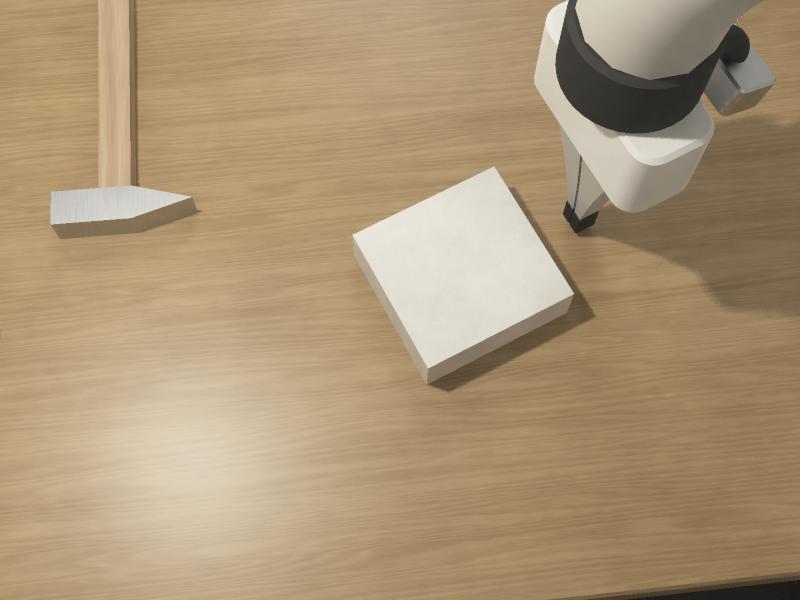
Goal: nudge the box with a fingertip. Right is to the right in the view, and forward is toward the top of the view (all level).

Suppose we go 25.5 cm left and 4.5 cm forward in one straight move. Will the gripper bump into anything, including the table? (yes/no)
yes
